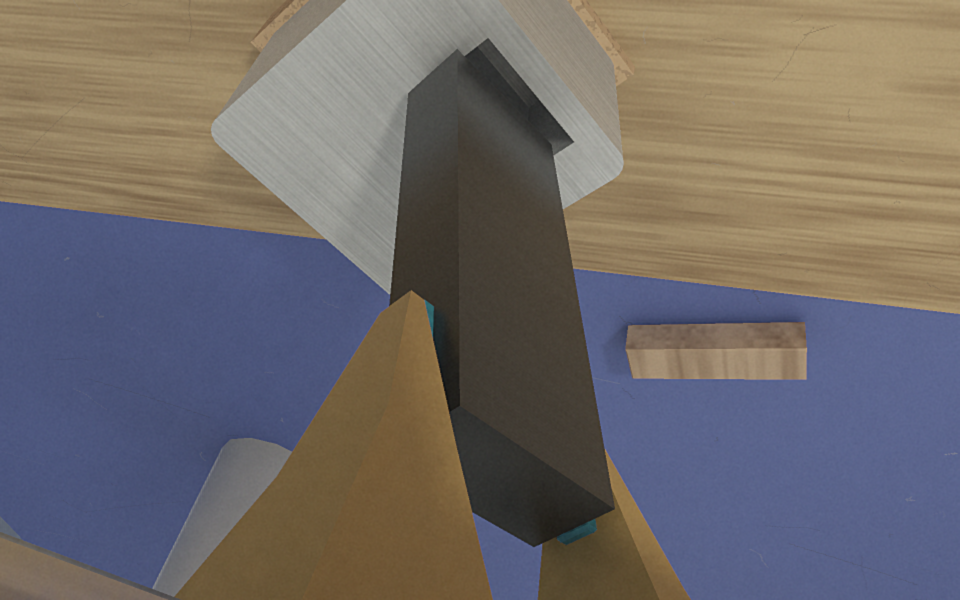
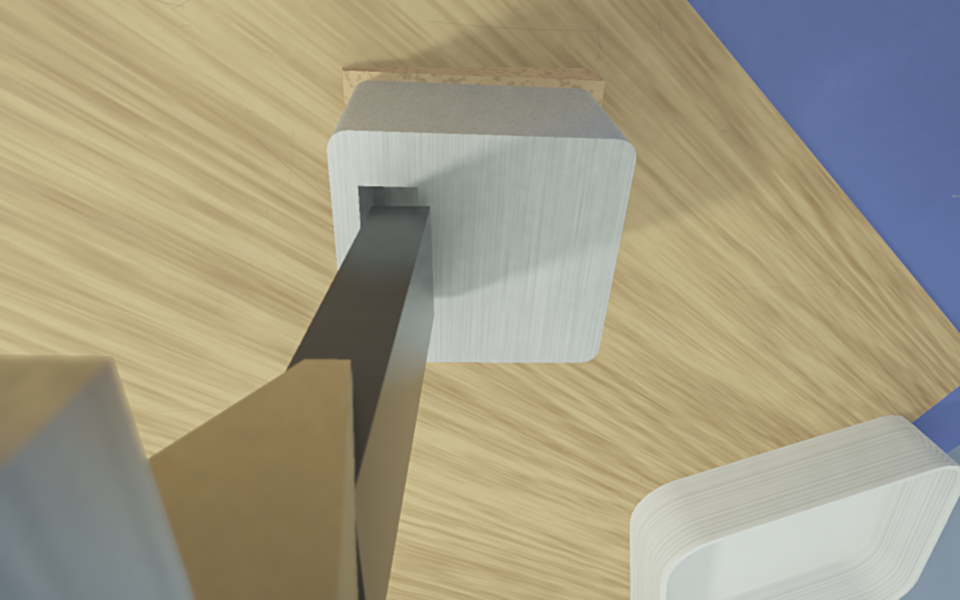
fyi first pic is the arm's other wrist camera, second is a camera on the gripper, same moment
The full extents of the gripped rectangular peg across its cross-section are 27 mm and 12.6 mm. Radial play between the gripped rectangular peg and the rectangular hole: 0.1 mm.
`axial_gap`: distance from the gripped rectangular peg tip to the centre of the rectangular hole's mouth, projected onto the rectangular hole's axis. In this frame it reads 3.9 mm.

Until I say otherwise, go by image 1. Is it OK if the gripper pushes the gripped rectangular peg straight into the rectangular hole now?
Not yet. Tilt the gripped rectangular peg's tail end 6 deg left, pivoting on its leading end. Turn it 2 deg clockwise, as seen from its tail end. Shift the gripped rectangular peg 4.6 mm right. Then guide it straight in.
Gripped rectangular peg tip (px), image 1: (481, 119)
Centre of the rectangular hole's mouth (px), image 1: (507, 110)
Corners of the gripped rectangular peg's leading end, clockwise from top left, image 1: (408, 92), (457, 48), (551, 144), (503, 180)
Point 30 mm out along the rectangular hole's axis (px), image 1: (496, 198)
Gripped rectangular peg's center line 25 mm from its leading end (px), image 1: (485, 194)
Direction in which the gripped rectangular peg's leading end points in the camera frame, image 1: [-0.02, -0.68, 0.73]
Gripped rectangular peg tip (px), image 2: (404, 263)
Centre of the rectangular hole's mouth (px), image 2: (389, 242)
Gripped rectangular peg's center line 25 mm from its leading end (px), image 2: (387, 318)
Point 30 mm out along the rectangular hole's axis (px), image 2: (378, 317)
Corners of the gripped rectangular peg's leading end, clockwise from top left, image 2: (371, 205), (430, 206), (434, 315), (380, 314)
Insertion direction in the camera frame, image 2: [-0.06, -0.54, 0.84]
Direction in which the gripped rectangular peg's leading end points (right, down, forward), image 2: [0.01, -0.47, 0.88]
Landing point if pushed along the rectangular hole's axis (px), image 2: (405, 254)
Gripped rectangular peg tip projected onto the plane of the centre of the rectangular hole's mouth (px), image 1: (483, 109)
